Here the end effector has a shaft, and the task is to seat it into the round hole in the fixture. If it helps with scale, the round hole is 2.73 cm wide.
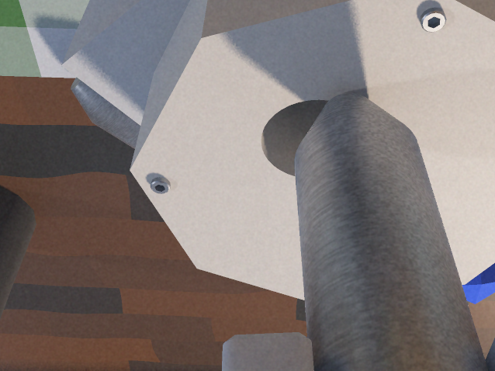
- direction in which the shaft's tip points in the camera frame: [-0.04, -0.67, 0.74]
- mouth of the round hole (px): (315, 141)
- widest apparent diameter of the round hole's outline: 109 px
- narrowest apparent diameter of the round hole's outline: 78 px
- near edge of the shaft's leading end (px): (346, 93)
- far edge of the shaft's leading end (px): (348, 132)

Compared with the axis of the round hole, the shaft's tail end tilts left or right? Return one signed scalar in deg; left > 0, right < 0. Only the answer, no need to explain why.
-2
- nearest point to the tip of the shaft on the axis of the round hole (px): (315, 145)

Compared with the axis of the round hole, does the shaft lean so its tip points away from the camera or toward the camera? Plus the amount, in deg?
2° away
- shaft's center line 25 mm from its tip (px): (362, 190)

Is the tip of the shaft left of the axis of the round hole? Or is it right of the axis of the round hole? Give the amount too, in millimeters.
8.3 mm right

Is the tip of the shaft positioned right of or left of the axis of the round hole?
right
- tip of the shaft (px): (347, 113)

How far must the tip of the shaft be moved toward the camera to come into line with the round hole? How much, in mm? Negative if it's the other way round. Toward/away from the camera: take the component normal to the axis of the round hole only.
-9.7
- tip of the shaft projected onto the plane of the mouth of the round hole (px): (347, 109)
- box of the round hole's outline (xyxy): [261, 99, 370, 178]
